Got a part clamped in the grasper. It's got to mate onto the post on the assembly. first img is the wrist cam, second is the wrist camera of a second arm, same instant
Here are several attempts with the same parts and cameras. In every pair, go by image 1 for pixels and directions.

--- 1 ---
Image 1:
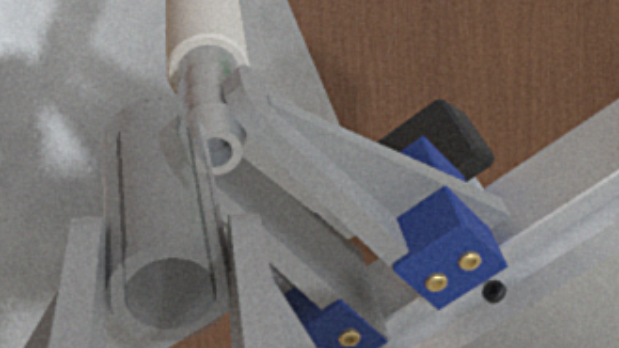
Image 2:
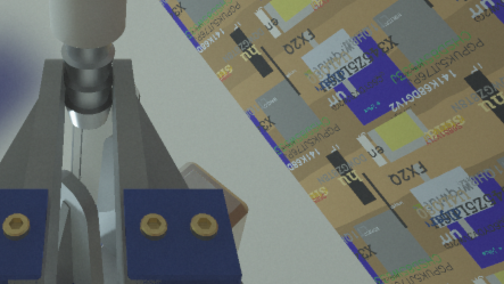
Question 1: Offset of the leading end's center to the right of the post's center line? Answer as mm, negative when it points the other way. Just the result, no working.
-10.8
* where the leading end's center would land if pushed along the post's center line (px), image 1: (154, 131)

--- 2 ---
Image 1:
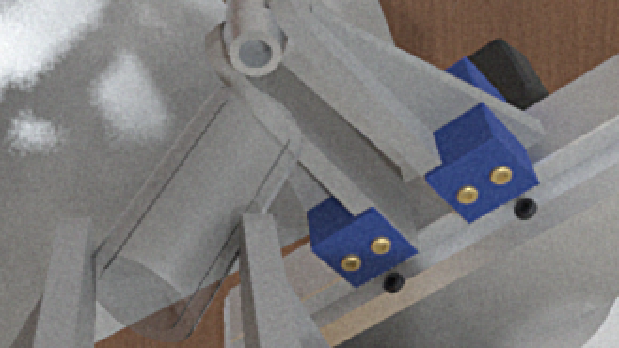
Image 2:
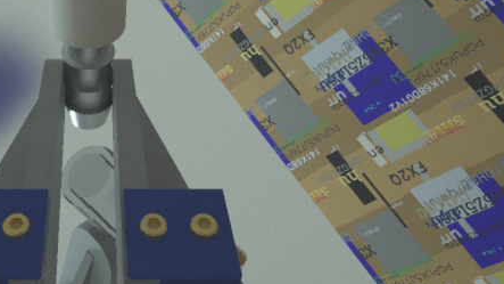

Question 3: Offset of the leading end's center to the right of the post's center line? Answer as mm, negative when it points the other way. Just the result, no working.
0.0
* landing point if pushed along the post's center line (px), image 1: (255, 53)

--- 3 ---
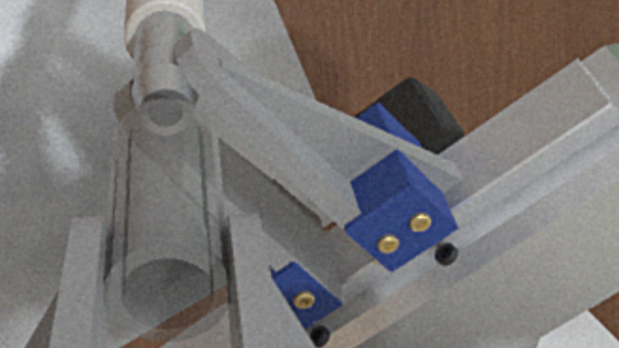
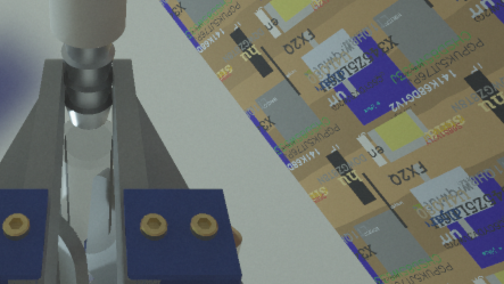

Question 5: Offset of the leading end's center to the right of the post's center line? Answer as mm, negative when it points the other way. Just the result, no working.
0.0
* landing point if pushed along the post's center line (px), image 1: (165, 112)

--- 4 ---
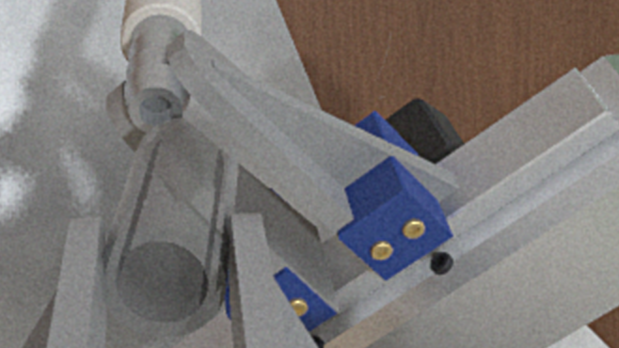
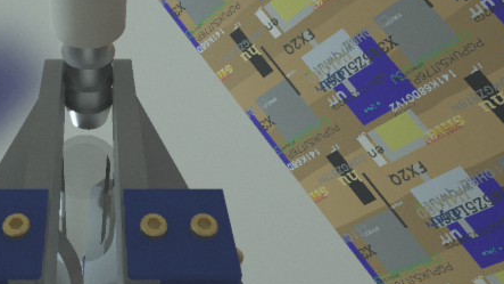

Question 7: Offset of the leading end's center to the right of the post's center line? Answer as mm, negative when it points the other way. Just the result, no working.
6.0
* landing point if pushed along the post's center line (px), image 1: (187, 133)

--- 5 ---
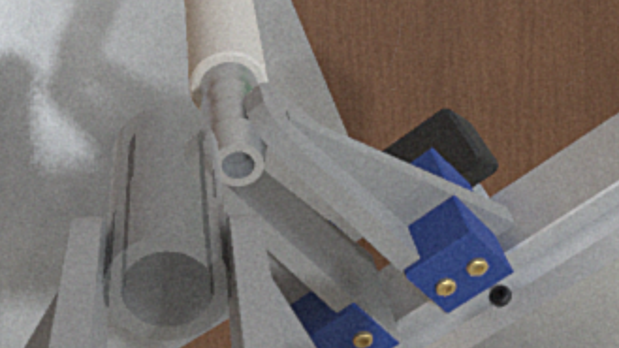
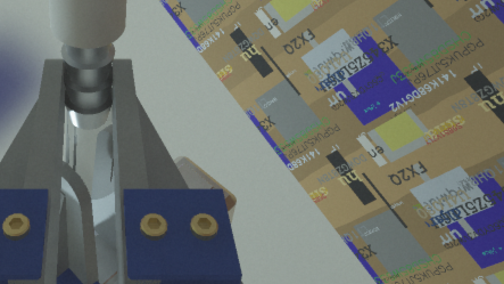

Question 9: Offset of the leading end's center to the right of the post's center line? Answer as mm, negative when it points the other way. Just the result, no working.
-13.1
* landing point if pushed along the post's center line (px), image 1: (165, 116)

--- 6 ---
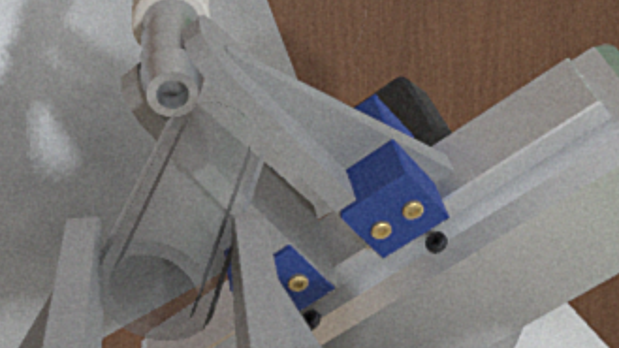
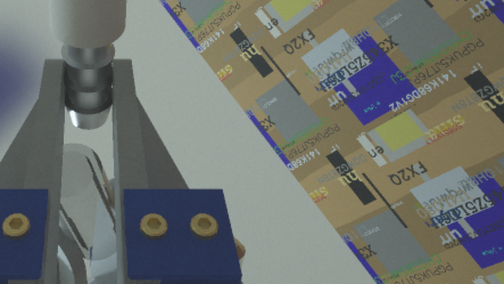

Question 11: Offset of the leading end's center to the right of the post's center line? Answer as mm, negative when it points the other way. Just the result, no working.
6.9
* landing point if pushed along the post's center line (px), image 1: (208, 93)
